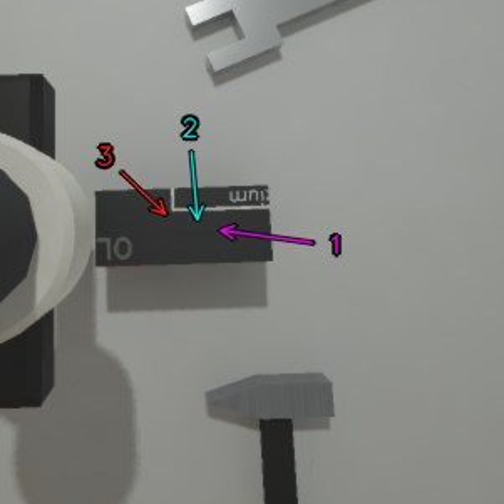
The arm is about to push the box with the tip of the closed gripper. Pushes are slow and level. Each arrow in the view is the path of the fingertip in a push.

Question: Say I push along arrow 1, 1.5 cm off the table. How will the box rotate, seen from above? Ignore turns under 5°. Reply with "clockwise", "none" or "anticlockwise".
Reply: none
